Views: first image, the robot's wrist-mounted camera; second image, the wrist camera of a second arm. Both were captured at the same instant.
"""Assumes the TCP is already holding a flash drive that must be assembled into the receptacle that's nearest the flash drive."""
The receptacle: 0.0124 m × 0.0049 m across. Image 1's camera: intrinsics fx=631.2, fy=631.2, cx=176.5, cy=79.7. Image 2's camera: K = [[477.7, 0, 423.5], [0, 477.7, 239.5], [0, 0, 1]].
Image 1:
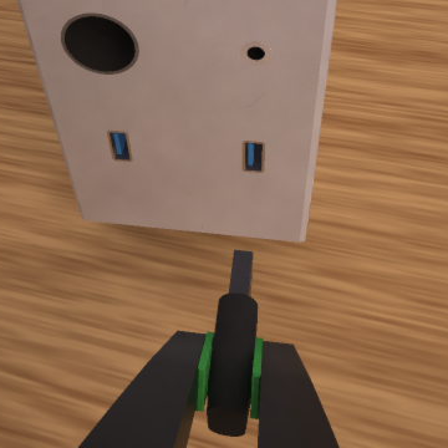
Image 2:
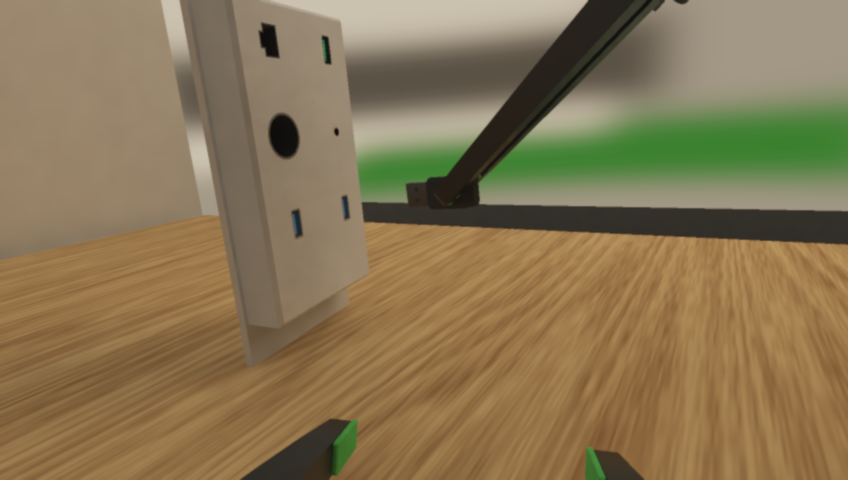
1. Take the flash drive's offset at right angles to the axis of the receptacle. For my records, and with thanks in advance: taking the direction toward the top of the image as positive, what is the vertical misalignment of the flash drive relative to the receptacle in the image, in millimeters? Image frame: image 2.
+6.4 mm

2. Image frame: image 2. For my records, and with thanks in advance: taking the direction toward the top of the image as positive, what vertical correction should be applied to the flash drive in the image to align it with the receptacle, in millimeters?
-6.4 mm

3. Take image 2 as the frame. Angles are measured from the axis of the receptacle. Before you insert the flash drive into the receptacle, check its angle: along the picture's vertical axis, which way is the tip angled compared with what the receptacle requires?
Down

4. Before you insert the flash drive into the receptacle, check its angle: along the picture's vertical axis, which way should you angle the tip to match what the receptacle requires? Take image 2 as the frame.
Up

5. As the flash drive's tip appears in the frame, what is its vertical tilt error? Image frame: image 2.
Tip tilted down

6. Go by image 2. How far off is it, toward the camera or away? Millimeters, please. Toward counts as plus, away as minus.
+0.8 mm

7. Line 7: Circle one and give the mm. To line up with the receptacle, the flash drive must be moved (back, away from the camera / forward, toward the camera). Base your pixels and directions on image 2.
Back, away from the camera, 0.8 mm
